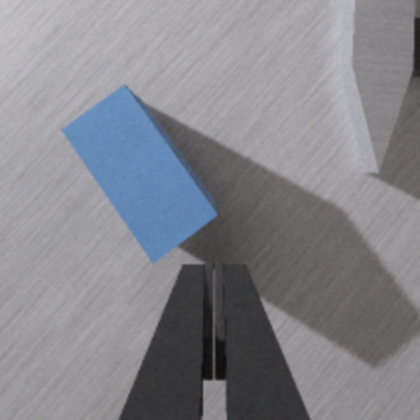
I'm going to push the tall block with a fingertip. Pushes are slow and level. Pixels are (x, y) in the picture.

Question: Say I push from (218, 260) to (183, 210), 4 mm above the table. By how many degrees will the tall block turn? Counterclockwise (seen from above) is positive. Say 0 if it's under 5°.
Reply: 0
